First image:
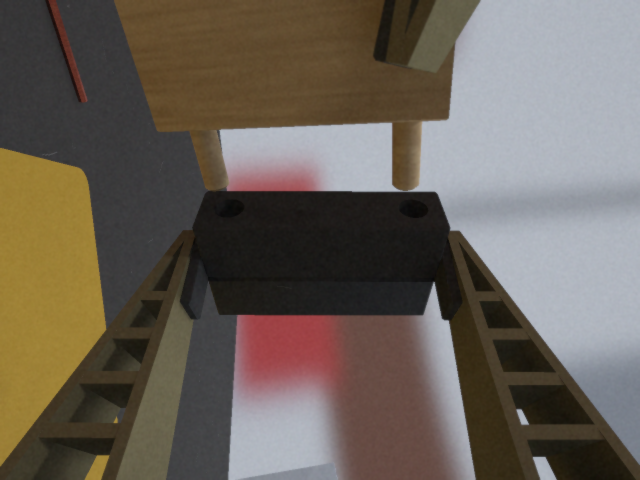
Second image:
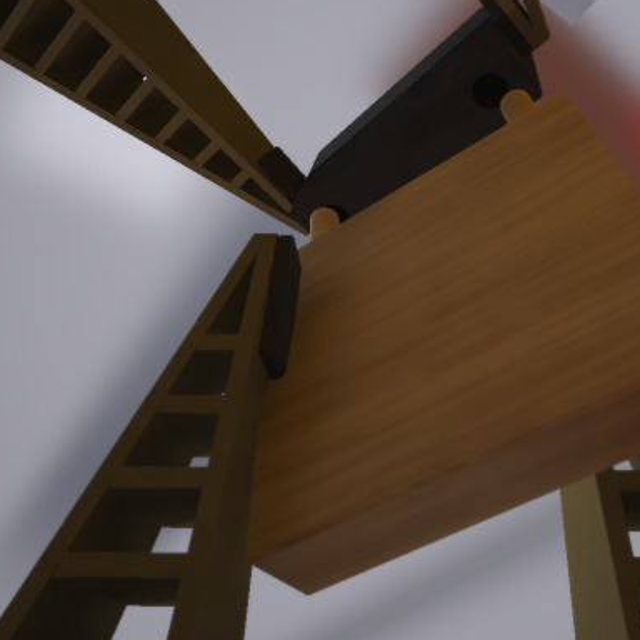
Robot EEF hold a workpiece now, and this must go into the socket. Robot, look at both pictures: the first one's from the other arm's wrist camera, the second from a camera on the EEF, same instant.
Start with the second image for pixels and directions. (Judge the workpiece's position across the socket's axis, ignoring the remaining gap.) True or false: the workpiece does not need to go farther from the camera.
False

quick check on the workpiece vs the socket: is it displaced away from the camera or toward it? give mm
toward the camera, 2.4 mm

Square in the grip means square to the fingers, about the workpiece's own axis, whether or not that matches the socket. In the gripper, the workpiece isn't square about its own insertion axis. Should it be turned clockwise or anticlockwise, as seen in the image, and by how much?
clockwise, 32°

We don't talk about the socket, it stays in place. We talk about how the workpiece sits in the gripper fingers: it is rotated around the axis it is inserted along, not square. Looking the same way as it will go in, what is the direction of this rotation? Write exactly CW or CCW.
CCW

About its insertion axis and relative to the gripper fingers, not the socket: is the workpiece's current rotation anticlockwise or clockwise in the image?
anticlockwise

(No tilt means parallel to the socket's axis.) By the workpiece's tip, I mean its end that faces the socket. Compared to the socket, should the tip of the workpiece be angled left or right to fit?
Right.

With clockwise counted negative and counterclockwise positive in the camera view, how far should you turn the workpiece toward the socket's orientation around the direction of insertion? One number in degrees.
+11°

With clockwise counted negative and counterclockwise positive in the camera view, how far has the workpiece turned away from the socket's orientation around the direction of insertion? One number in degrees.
-11°

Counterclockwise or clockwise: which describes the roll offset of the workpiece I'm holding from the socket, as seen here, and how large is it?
Clockwise, 11°.

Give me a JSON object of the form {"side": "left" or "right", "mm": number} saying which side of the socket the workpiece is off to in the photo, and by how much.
{"side": "right", "mm": 1.7}

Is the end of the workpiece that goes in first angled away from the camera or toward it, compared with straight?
toward

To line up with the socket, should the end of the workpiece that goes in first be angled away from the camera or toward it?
away

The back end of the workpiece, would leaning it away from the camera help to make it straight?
No
